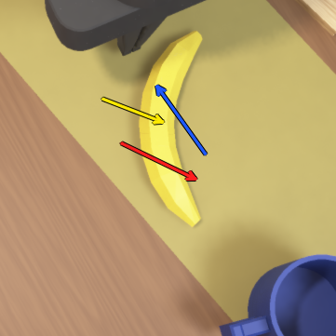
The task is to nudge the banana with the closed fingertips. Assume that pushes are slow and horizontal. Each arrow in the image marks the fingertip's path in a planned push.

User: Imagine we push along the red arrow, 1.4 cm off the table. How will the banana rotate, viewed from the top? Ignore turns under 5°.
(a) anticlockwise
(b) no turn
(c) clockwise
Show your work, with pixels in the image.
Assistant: The push goes from (121, 143) to (195, 178).
In the image, it goes mostly right.
The center of mass is at (166, 123).
The push's line passes below the center of mass.
Pushing right, below the center of mass, turns it counterclockwise.
Answer: a
